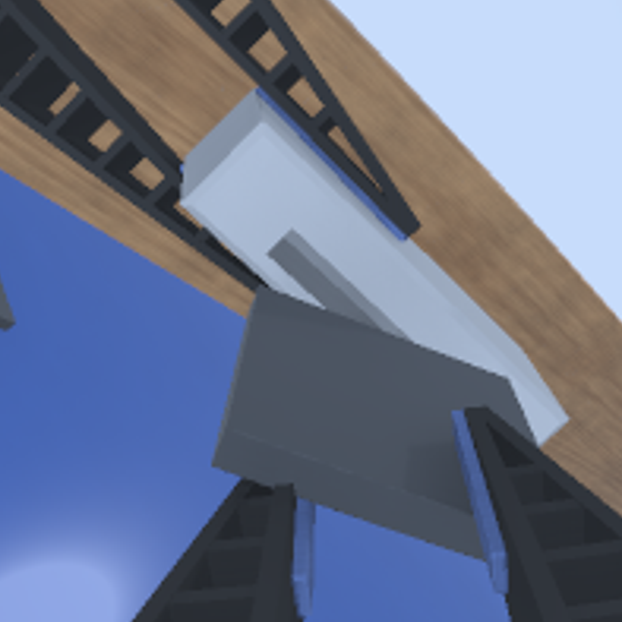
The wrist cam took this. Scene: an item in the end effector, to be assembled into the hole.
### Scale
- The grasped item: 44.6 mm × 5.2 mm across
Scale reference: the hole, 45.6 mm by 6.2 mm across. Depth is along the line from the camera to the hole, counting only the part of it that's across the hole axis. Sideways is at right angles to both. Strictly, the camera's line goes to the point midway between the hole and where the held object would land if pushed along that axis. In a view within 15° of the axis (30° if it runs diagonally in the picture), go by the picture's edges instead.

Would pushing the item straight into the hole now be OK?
Not yet. Swing the item's tail end 4.1° right and 6.0° away from the camera, pivoting on its leading end. Roll it 23.6° clockwise, as seen from its tail end. Then guide it straight in.
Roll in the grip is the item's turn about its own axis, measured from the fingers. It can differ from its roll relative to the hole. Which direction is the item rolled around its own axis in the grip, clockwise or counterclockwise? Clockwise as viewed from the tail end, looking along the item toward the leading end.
Clockwise
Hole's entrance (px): [373, 328]
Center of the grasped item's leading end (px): [380, 345]
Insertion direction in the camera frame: [-0.12, -0.35, 0.93]
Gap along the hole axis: 0.008 m
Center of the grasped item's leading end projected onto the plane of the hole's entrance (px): [373, 328]
